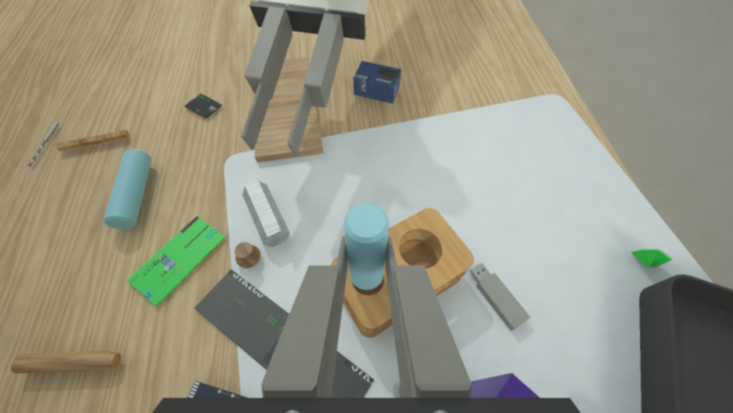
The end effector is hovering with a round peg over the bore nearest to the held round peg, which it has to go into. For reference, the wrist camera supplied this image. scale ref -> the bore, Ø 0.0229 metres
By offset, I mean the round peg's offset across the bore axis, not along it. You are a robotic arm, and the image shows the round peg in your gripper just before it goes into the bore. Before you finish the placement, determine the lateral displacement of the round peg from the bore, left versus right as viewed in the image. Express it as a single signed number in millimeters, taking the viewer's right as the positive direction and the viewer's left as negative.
-1.3 mm

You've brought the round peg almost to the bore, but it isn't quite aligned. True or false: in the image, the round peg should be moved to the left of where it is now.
False
